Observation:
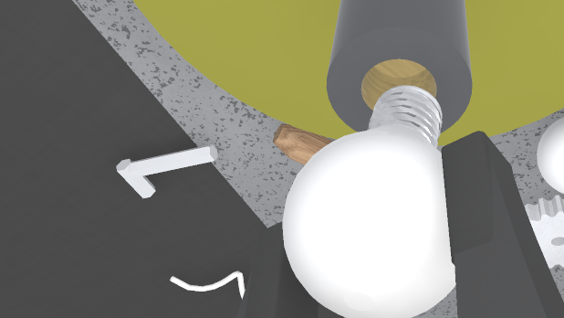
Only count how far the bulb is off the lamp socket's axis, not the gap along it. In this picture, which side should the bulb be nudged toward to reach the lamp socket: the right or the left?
It should be nudged toward the left.
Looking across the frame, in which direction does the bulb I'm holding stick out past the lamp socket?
To the right.
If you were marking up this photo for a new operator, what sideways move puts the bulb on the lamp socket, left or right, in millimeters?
Left, 2 mm
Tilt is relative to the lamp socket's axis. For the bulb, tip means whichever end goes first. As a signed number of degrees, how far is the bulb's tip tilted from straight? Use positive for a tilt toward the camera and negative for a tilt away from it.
-6°
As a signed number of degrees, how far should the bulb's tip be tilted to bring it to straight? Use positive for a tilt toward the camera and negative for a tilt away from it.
+6°
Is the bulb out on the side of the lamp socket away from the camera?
Yes
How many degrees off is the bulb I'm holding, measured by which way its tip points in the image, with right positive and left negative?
8°
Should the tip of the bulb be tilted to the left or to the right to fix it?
The tip should be tilted to the left.
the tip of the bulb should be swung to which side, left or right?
left
